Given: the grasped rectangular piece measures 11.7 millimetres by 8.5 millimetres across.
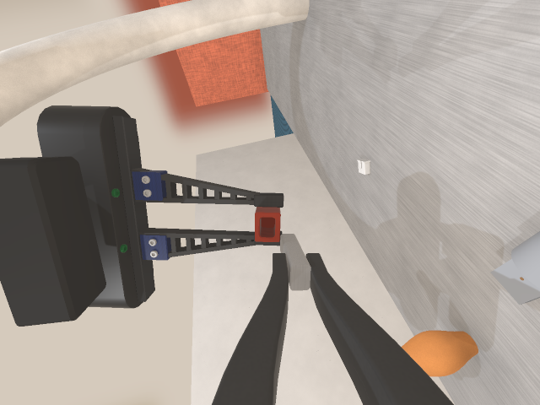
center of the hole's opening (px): (267, 227)
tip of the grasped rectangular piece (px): (287, 243)
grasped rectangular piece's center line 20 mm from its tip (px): (293, 259)
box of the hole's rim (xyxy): [259, 217, 275, 237]
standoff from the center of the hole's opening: 2 mm
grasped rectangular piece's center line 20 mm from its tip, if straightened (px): (290, 260)
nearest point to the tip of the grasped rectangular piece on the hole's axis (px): (267, 228)
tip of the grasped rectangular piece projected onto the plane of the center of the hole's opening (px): (287, 242)
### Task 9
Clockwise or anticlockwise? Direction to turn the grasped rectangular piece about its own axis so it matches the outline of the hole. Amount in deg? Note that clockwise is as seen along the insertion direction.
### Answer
clockwise, 1 degree
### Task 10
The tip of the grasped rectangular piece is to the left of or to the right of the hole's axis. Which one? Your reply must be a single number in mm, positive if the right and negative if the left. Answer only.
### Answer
11
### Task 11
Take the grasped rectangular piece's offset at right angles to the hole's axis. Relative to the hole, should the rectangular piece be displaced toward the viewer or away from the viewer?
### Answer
Toward the viewer
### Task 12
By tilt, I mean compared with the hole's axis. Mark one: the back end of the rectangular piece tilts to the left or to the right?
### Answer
right
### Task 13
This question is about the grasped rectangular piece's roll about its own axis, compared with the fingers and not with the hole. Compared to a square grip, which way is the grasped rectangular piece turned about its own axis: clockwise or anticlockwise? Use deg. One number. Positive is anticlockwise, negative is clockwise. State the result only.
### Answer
0
